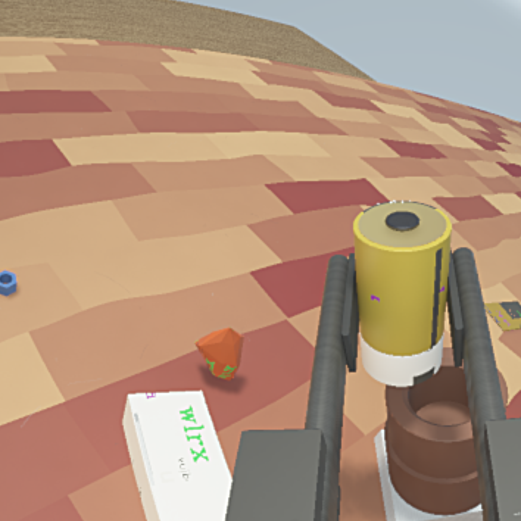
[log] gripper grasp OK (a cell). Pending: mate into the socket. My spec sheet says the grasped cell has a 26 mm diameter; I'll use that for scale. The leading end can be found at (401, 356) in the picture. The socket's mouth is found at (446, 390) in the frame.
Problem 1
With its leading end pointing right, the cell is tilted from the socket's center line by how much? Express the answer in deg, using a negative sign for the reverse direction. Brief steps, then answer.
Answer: Leading end at (401, 356)
50 mm back along its center line: (402, 223)
If it were straight, that would be at (393, 224)
The difference has a component of 9.1 px right
At about 3.81 px/mm, that's 9.1 / 3.81 = 2.4 mm
Its tail end leans asin(2.4 / 50) = 3° that way, so its leading end points left
=> -3
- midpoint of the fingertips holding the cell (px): (401, 268)
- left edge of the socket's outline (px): (407, 391)
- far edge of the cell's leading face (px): (402, 329)
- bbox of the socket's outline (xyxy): [407, 361, 485, 421]
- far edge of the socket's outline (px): (445, 361)
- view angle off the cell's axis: 44°
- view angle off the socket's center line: 40°
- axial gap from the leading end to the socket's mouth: 16.5 mm
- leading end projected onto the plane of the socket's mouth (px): (403, 389)
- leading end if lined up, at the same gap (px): (447, 357)
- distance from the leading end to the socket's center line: 14.8 mm
